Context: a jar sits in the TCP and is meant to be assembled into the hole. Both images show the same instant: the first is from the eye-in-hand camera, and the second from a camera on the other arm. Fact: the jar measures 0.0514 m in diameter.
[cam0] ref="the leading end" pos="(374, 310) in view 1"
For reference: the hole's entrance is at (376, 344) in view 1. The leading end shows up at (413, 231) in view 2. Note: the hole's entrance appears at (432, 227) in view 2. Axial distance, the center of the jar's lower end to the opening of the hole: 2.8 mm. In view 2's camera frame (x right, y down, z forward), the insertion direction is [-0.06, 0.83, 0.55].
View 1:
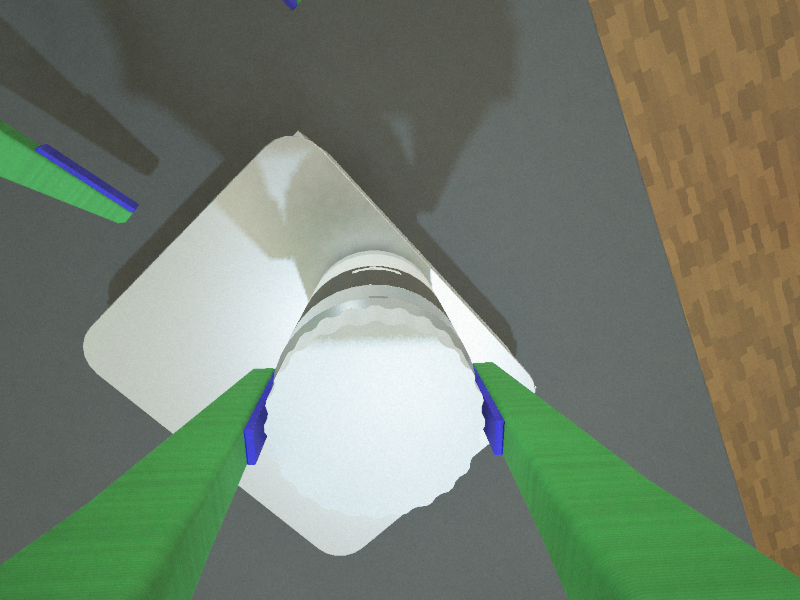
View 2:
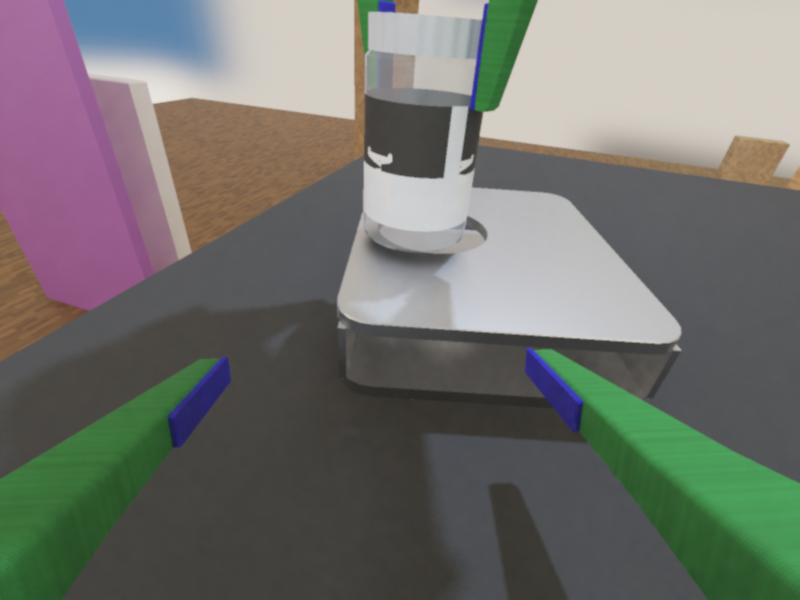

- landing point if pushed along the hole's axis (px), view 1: (374, 308)
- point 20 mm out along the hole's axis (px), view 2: (436, 192)
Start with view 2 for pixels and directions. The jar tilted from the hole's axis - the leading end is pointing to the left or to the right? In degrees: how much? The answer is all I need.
0°
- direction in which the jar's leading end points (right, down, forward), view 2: [-0.06, 0.83, 0.55]
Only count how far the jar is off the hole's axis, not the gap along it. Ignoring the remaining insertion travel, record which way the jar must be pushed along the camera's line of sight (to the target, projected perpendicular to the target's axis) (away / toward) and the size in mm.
Away, 12.8 mm
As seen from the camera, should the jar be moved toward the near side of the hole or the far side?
far
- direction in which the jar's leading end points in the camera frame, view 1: [-0.06, -0.26, 0.96]
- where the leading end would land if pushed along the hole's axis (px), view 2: (412, 236)
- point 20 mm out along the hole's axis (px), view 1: (376, 362)
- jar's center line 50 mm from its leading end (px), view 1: (375, 356)
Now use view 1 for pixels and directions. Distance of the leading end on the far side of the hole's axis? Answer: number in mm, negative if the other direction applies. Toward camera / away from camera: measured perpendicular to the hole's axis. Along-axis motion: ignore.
-16.2
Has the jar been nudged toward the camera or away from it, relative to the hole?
Toward it
